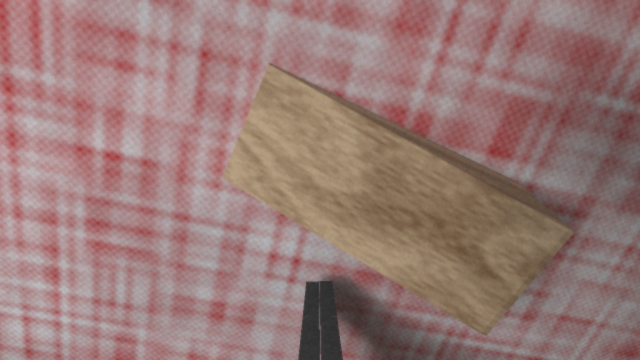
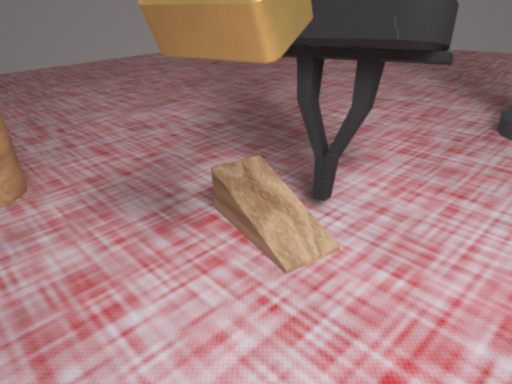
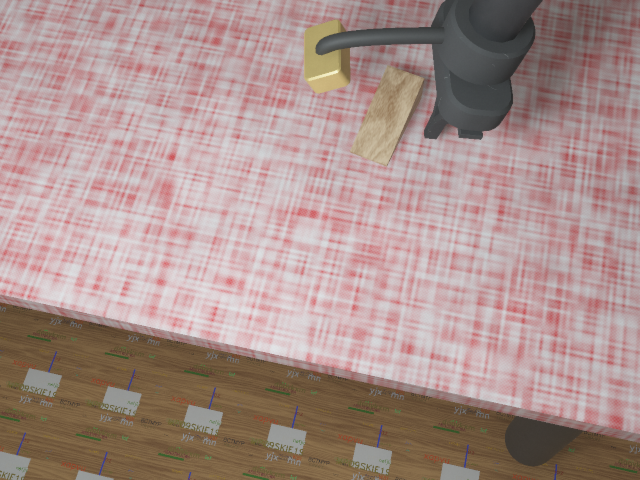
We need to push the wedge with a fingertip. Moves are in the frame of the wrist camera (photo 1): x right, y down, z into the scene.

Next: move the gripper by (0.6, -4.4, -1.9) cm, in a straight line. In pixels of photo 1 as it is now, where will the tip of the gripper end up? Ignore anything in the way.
(339, 170)

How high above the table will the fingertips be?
0.7 cm

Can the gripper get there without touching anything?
No

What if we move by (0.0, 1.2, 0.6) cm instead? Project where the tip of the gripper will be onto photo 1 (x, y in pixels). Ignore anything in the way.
(319, 320)
